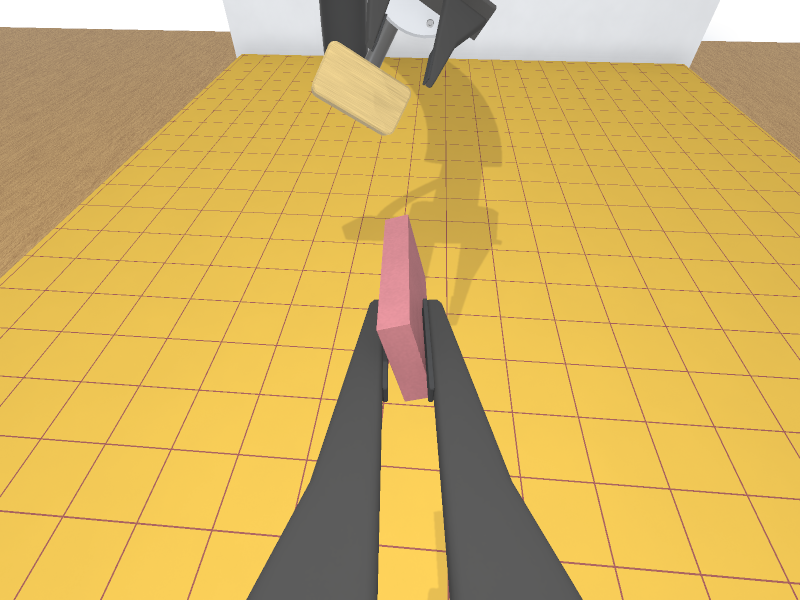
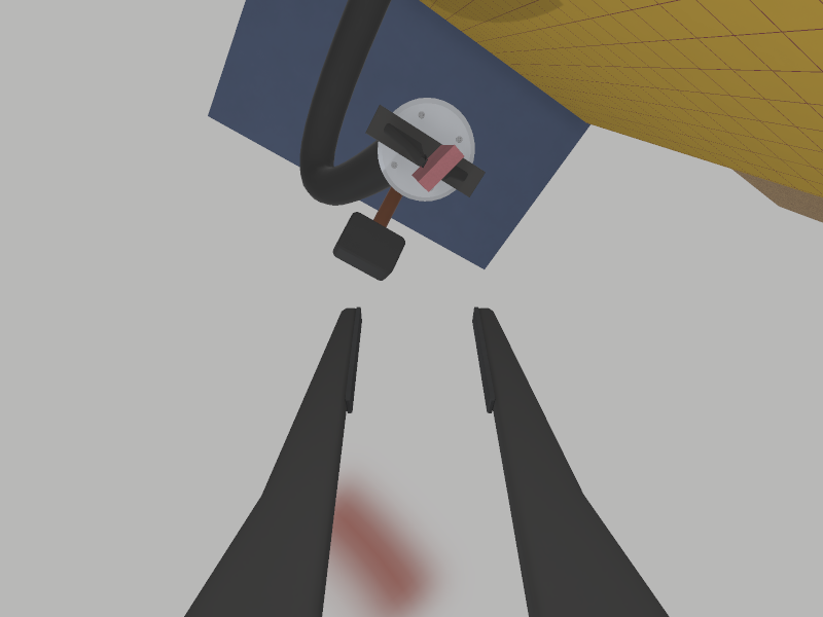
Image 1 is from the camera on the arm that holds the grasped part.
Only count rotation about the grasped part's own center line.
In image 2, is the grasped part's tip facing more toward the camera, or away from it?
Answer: toward
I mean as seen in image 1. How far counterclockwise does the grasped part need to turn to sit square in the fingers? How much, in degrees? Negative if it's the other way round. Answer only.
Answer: -15
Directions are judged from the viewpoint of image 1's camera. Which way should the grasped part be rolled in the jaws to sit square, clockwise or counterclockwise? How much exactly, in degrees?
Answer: clockwise, 15 deg
